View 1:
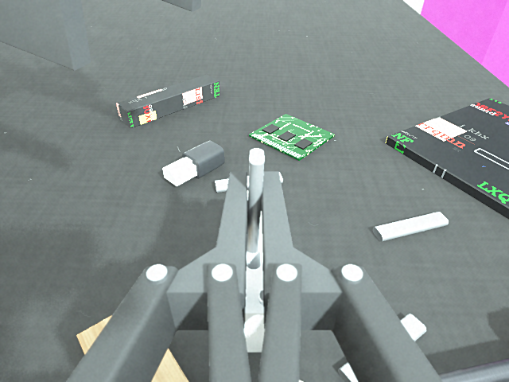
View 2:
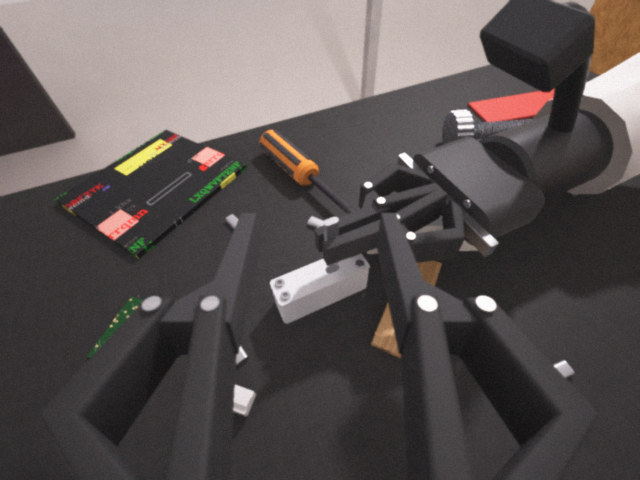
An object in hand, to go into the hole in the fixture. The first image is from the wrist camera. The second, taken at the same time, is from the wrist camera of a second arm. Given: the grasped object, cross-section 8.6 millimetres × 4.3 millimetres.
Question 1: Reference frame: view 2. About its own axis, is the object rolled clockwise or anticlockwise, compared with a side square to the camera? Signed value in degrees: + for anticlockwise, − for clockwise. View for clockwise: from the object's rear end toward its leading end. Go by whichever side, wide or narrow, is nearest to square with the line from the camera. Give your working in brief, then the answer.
Across its leading end, its midline runs from [326, 265] to [338, 260]
Square to the camera, that would run from [325, 262] to [339, 262]
So it's rolled about 25° anticlockwise
Answer: 25
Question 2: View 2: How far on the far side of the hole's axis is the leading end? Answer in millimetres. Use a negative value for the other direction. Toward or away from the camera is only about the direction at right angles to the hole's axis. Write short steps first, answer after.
View 2: leading end at [332, 262], hole at [332, 268]
View 1: leading end at [252, 244], hole at [253, 258]
Let g be the gap along the axis, d the offset away from view 2's camera, and s the offset to the right in view 2
s ≈ -0.1 mm
In view 2 it looks 3.6 mm out along the axis: 0.55 g + 0.84 d = 3.6
In view 1 it looks 5.1 mm out along the axis: 0.64 g - 0.33 d - 0.69 s = 5.1
Solving: g = 7.5 mm, d = -0.6 mm
Answer: -0.6
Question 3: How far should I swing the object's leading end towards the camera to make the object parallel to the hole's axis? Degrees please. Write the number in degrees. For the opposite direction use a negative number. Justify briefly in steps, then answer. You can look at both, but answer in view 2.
If it were straight, the object would be seen about 34° from end-on
It's seen about 35° from end-on
Its rear end leans 35 - 34 = 1° further from the camera, so its leading end points nearer to the camera
Answer: -1
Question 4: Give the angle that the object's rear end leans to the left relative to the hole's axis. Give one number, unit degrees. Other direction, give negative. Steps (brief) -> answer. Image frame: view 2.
Leading end at [332, 262]
30 mm back along its center line: [331, 231]
If it were straight, that would be at [332, 232]
The difference has a component of 0.6 px to the left
At about 1.81 px/mm, that's 0.6 / 1.81 = 0.3 mm
Its rear end leans asin(0.3 / 30) = 1° that way, so its leading end points to the right
Answer: 1
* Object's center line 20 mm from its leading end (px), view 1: [254, 202]
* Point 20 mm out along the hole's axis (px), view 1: [254, 220]
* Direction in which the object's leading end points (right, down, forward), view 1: [-0.04, 0.77, 0.64]
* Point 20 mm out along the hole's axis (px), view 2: [332, 250]
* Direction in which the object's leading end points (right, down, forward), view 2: [0.05, 0.66, 0.75]
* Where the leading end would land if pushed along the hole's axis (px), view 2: [332, 269]
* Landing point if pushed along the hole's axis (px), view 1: [252, 258]
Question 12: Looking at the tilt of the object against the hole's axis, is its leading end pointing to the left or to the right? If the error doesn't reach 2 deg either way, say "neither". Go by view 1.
neither
